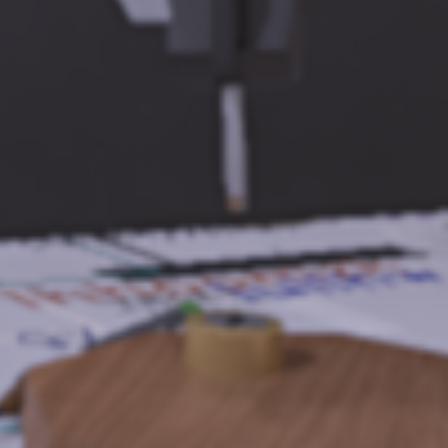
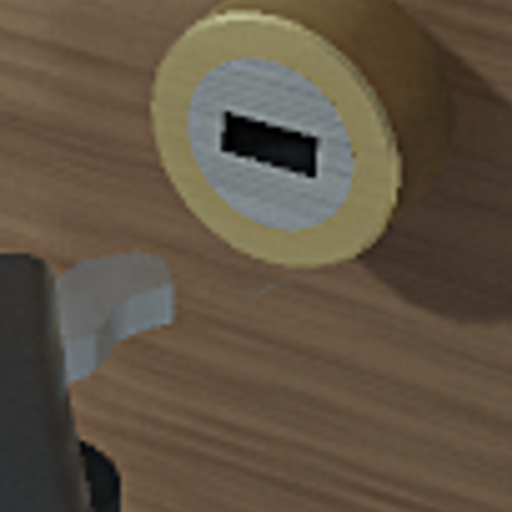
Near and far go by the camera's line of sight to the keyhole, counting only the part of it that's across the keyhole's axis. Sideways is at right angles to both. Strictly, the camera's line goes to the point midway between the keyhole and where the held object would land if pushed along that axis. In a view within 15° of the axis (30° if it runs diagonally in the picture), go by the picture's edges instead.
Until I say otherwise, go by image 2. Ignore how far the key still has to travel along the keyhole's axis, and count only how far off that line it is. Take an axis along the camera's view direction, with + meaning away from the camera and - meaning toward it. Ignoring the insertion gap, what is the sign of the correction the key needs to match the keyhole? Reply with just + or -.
+
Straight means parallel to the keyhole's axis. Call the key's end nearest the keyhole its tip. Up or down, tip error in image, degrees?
Down 3°
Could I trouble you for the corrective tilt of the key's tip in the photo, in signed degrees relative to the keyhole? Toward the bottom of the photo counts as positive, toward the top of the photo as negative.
-3°
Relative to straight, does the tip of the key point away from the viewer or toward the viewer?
away
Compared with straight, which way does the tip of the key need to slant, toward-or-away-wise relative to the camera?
Toward the camera
